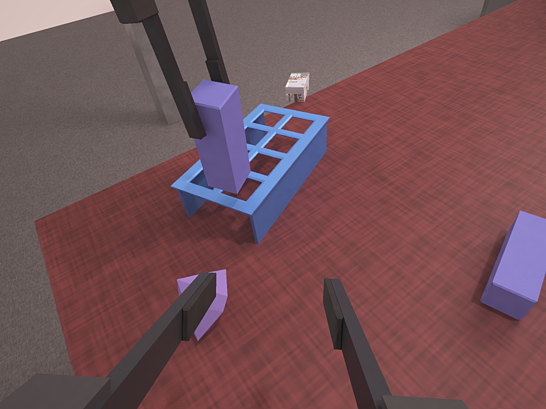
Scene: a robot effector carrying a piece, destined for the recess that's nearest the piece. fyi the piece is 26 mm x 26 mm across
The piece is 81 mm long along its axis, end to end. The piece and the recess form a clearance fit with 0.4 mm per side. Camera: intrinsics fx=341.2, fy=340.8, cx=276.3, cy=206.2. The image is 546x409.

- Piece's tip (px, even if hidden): (229, 179)
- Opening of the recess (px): (241, 186)
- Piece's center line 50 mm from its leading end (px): (219, 131)
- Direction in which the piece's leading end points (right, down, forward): [0.04, 0.62, 0.79]
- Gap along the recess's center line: 17.3 mm
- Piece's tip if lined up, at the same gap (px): (237, 171)
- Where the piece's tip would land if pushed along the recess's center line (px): (233, 194)

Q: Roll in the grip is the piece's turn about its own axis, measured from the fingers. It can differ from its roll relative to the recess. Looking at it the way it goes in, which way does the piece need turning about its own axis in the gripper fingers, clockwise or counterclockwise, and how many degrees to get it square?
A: 9° clockwise

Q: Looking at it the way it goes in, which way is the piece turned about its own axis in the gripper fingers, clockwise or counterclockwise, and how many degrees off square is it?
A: 9° counterclockwise

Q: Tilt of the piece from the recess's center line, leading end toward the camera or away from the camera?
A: Away

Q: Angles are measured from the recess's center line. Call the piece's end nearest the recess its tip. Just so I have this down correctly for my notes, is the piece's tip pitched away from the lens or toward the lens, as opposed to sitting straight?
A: Away

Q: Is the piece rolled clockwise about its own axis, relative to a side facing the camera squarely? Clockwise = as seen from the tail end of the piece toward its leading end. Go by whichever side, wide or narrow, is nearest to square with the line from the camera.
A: Yes

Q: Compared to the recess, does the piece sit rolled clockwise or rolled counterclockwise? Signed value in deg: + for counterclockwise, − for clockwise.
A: +8

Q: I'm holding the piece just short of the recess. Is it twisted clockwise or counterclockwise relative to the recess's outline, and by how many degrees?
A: Counterclockwise, 8 degrees.

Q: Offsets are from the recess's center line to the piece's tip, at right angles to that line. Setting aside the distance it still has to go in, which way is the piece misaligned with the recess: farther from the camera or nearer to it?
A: Nearer

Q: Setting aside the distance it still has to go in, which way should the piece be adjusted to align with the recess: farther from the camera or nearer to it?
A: Farther
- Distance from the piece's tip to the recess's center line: 11.4 mm
